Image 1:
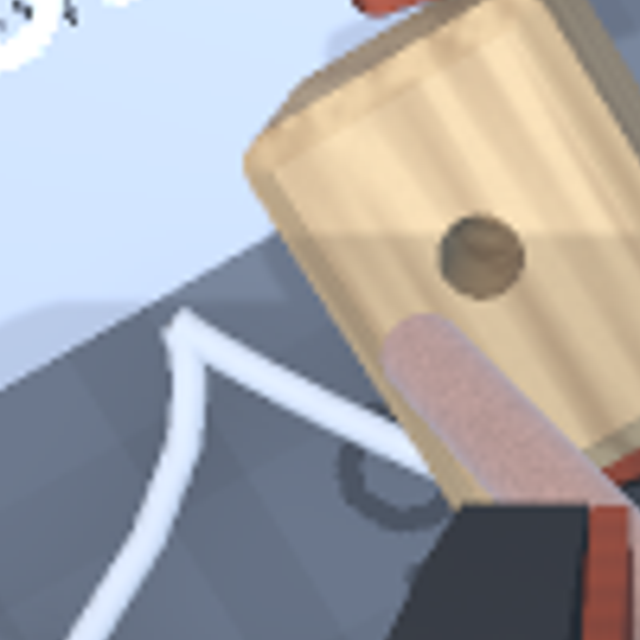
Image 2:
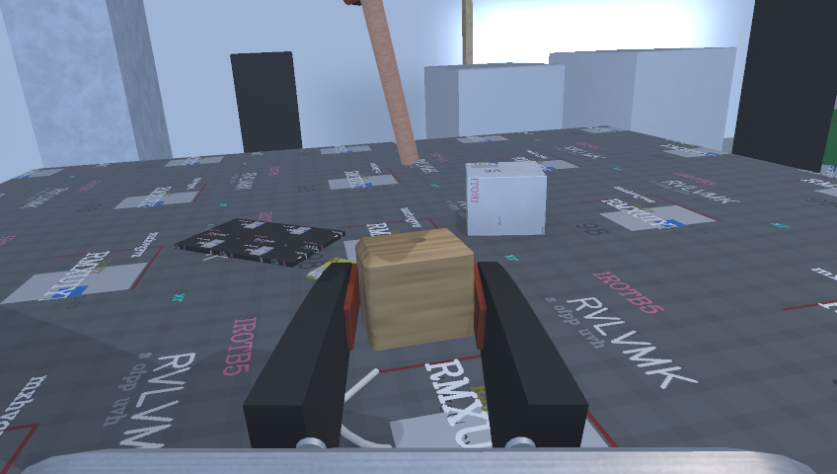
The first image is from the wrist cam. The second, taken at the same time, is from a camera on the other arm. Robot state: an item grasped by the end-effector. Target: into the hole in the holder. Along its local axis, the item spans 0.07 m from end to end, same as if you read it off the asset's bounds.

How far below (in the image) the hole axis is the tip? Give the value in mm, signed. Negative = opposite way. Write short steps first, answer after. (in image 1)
Tip at x=423, y=354, hole at x=481, y=257
Gap along the axis ≈ 23.0 mm
Pushed straight in, it lands at x=454, y=272
Its miss has a component of 15.3 px down in the image
Scale that way ≈ 14.79 px/mm
Offset = 15.3 / 14.79 = 1.0 mm
So: 1.0
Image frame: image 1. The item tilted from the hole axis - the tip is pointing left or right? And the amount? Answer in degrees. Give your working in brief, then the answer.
Tip at x=423, y=354
30 mm back along its center line: x=574, y=515
If it were straight, that would be at x=370, y=492
The difference has a component of 200.4 px right
At about 19.48 px/mm, that's 200.4 / 19.48 = 10.3 mm
Its tail end leans asin(10.3 / 30) = 20° that way, so its tip points left
So: 20° left
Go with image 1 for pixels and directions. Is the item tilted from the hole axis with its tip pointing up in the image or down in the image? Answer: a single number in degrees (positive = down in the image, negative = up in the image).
-3
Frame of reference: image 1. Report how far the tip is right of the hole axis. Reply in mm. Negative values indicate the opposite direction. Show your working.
Tip at x=423, y=354, hole at x=481, y=257
Gap along the axis ≈ 23.0 mm
Pushed straight in, it lands at x=454, y=272
Its miss has a component of 26.9 px left
Scale that way ≈ 15.11 px/mm
Offset = 26.9 / 15.11 = 1.8 mm
So: -1.8
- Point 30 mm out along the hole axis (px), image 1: x=443, y=365
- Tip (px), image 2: x=410, y=160
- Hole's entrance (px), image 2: x=415, y=240
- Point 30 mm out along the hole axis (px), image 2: x=410, y=136
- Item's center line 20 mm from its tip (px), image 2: x=394, y=93
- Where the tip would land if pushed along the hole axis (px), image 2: x=414, y=238
